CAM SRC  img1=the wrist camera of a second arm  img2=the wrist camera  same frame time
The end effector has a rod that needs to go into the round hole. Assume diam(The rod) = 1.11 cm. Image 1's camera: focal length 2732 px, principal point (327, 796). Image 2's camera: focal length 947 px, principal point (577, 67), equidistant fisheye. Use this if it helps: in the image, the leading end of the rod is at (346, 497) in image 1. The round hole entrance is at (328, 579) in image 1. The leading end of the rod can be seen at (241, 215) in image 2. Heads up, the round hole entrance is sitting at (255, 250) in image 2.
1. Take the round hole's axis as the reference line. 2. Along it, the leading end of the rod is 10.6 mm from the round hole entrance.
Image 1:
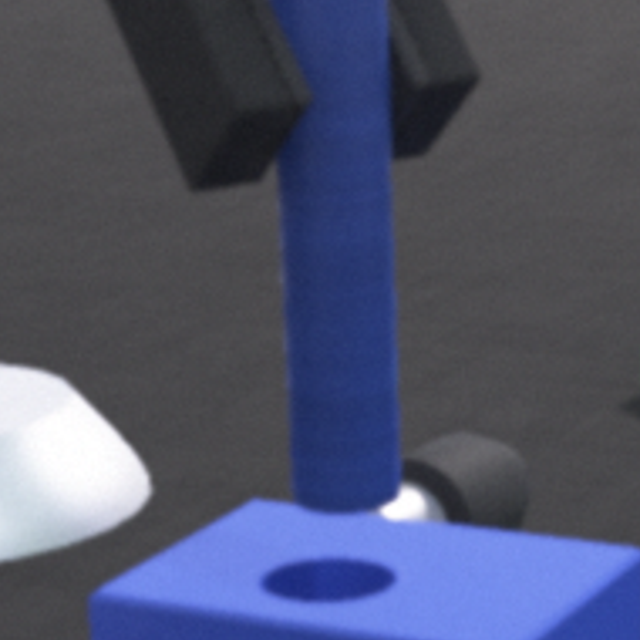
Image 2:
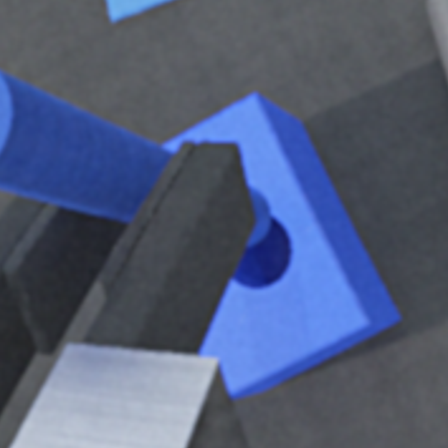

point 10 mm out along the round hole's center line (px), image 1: (324, 489)
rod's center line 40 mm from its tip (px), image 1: (331, 101)
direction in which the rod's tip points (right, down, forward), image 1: [0.04, 0.91, 0.42]
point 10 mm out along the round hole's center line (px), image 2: (237, 247)
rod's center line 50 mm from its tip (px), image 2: (114, 173)
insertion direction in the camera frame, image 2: [0.00, 0.24, 0.97]
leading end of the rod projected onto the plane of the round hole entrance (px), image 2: (260, 220)
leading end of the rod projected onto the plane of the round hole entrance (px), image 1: (350, 595)
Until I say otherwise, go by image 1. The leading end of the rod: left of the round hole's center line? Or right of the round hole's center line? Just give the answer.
right
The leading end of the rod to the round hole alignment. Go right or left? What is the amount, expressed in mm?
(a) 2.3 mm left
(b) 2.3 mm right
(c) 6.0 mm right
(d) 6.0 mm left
a
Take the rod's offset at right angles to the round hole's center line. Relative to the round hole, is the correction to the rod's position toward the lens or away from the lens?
Away from the lens
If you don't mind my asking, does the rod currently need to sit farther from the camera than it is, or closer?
farther
